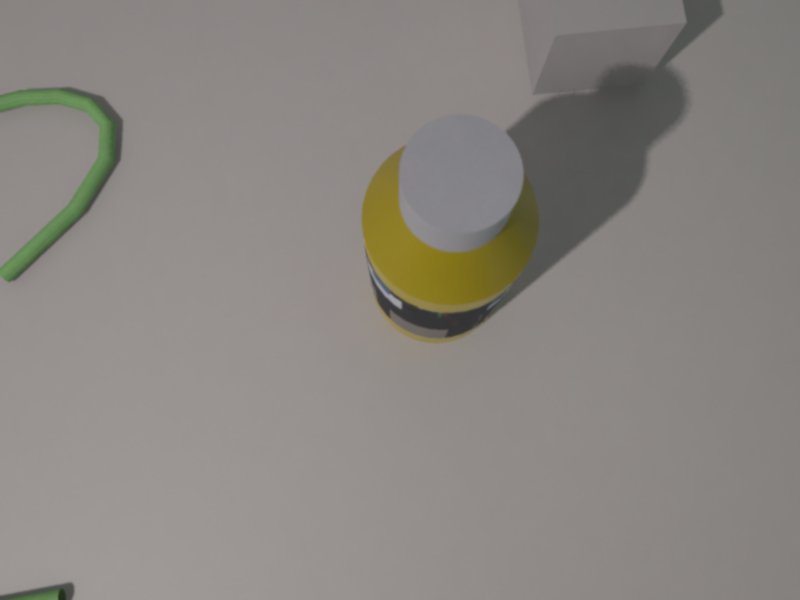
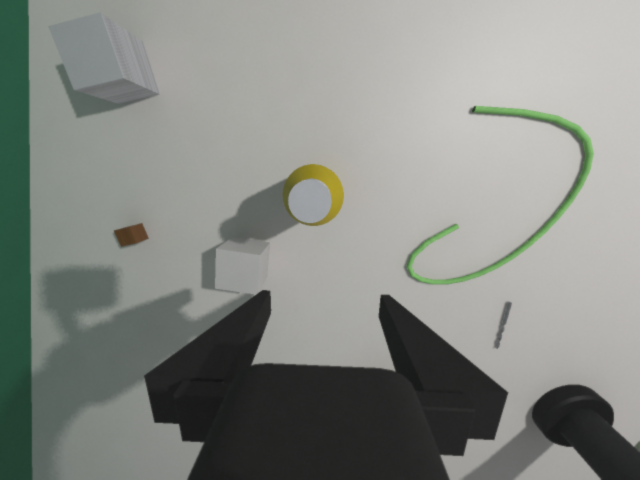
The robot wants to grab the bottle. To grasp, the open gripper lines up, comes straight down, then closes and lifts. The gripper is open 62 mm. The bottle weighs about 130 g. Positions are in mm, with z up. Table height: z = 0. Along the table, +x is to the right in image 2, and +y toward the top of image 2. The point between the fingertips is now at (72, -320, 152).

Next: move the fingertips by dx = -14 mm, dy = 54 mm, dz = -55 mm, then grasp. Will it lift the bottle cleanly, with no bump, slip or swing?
Yes

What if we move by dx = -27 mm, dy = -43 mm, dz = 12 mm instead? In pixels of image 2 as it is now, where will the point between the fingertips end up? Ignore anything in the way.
(276, 379)

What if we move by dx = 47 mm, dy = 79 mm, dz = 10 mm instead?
(434, 155)

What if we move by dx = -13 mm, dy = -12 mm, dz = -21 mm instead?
(306, 302)

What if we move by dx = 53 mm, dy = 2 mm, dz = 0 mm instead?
(419, 302)

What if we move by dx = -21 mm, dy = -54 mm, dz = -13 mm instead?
(293, 362)

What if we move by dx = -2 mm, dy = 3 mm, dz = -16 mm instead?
(322, 285)

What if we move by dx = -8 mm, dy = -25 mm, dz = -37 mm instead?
(314, 306)

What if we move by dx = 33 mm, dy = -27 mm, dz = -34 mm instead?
(370, 312)
